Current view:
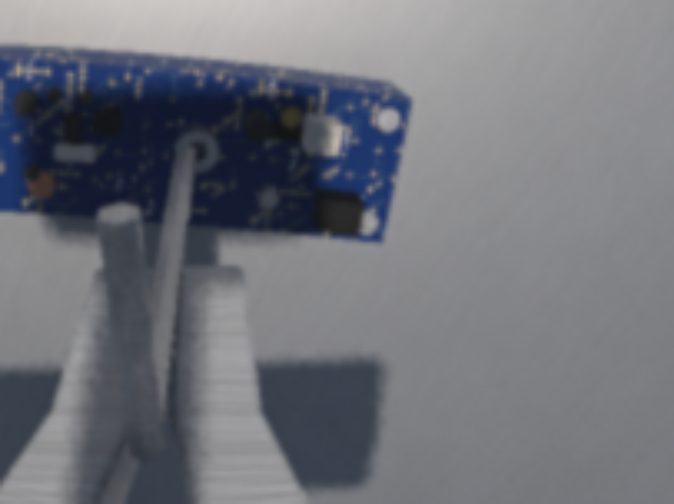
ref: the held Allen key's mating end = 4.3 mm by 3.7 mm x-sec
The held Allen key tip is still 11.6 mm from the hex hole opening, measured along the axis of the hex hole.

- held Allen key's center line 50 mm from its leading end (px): (166, 287)
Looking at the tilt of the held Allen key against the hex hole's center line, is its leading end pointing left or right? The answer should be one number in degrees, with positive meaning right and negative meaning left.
5
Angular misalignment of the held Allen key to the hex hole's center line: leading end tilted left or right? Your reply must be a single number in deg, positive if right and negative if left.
5
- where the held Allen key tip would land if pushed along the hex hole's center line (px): (185, 139)
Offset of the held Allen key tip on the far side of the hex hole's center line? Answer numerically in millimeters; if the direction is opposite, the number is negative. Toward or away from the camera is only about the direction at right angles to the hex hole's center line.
-3.2
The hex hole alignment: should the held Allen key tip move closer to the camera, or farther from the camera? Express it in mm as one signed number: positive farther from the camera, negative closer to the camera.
3.2
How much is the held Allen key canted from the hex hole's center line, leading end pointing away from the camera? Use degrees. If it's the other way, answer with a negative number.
-5
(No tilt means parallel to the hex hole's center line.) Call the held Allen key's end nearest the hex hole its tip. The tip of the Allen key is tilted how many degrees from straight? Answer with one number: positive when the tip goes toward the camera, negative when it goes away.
+5°
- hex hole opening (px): (196, 152)
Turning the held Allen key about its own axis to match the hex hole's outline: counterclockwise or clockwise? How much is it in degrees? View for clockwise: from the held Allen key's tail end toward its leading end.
Hard to tell from this view: probably between 18° clockwise and 24° counterclockwise. I'd look again from closer, or from another side.
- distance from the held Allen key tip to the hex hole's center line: 3.9 mm
